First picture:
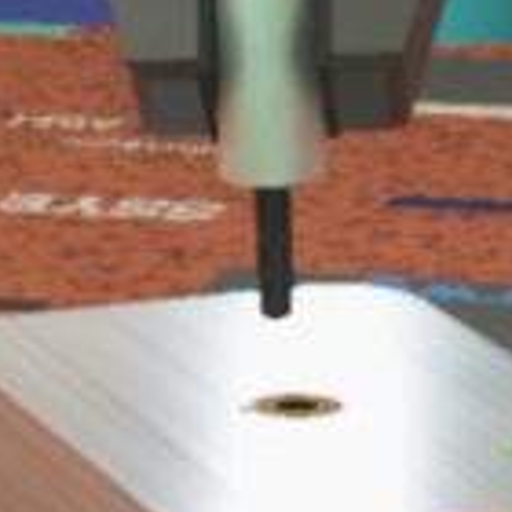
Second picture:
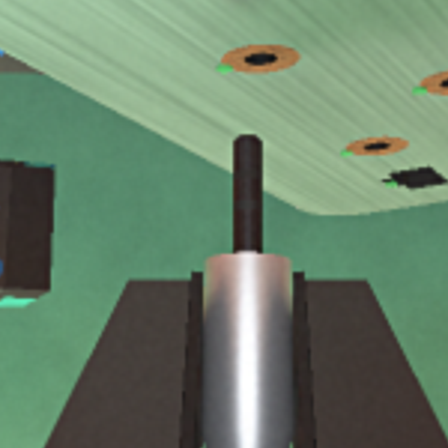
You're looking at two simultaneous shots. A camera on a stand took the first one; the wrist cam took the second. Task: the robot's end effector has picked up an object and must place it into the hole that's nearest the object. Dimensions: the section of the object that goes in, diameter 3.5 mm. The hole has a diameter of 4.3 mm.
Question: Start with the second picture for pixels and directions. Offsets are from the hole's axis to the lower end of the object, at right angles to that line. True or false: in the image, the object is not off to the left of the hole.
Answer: False

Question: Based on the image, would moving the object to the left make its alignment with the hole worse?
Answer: Yes

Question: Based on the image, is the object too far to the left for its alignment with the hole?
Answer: Yes

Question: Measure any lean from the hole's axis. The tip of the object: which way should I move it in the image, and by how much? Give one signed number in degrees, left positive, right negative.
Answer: 3°
